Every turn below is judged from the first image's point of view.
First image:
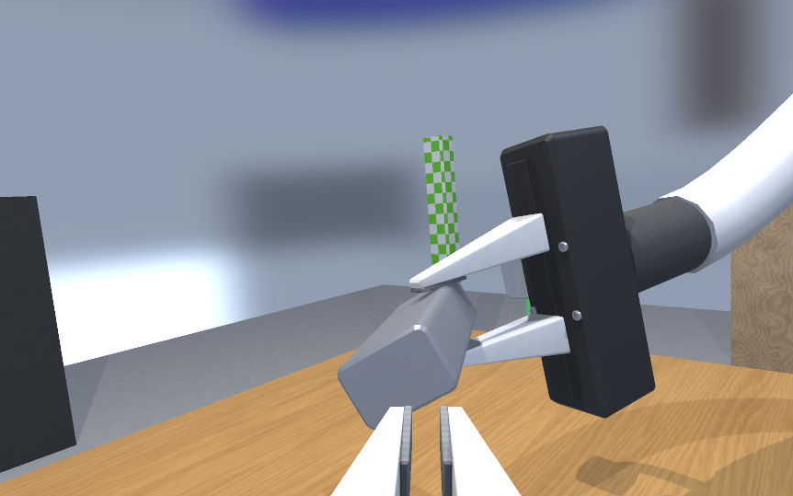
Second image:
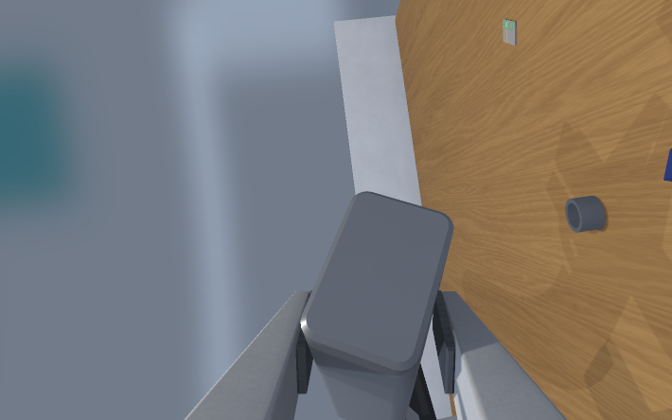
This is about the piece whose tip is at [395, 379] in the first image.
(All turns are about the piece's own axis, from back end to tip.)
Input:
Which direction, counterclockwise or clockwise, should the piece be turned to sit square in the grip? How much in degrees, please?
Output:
19° clockwise
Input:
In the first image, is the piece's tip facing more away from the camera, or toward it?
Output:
toward
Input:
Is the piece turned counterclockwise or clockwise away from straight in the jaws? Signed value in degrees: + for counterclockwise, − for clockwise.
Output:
19
